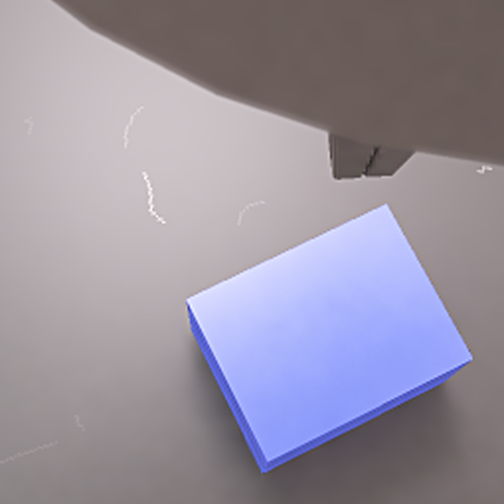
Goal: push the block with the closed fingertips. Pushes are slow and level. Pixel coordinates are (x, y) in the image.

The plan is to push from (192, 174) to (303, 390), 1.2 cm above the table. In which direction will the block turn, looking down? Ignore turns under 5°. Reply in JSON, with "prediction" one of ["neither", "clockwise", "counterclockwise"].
{"prediction": "counterclockwise"}
